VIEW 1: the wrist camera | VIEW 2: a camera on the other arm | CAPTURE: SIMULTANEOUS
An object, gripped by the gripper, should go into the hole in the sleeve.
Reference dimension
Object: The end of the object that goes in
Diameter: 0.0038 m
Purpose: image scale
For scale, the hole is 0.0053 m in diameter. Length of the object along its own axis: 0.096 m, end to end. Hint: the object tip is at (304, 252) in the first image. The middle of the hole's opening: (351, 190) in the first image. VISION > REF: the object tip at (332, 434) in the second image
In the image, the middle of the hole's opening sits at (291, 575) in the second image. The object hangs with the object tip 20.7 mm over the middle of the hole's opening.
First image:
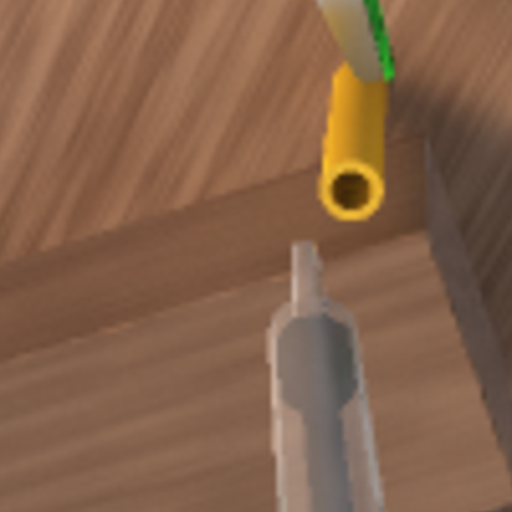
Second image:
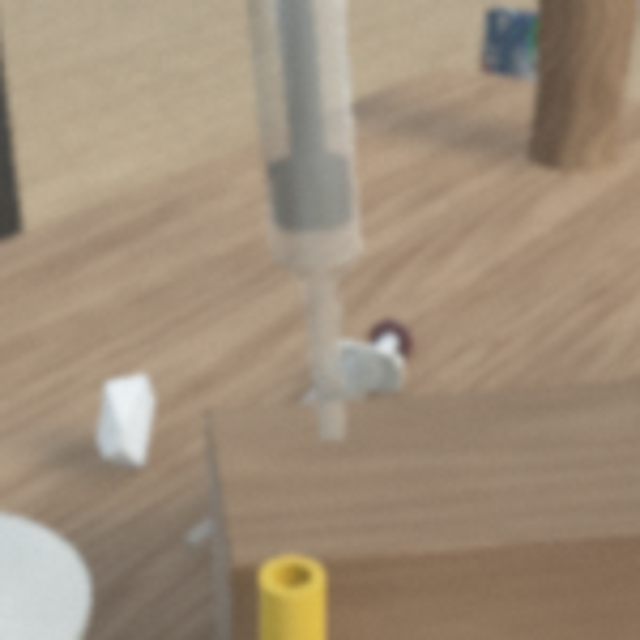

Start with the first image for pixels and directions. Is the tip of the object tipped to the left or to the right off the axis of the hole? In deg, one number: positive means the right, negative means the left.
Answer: -5
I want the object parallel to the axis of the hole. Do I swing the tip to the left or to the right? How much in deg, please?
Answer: right, 5°
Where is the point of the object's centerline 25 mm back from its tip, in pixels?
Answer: (314, 349)
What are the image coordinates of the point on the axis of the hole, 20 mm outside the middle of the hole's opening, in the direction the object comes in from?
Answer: (346, 249)
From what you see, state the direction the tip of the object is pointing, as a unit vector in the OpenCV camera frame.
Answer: [-0.15, -0.35, 0.92]
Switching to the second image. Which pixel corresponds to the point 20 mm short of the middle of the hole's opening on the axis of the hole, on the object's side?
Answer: (290, 435)
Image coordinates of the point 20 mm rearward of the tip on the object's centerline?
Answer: (318, 269)
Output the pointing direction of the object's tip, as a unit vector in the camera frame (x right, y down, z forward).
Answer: [0.11, 0.87, 0.47]
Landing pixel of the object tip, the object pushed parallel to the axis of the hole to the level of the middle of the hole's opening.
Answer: (331, 579)
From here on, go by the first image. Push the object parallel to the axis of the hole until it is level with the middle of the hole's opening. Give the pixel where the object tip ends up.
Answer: (312, 191)
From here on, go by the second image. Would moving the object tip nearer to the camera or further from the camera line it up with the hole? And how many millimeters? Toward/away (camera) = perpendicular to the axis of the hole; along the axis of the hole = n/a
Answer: further, 0.8 mm
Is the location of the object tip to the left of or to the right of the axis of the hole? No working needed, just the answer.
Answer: right
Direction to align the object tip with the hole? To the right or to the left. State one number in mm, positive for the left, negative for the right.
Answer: 4.9
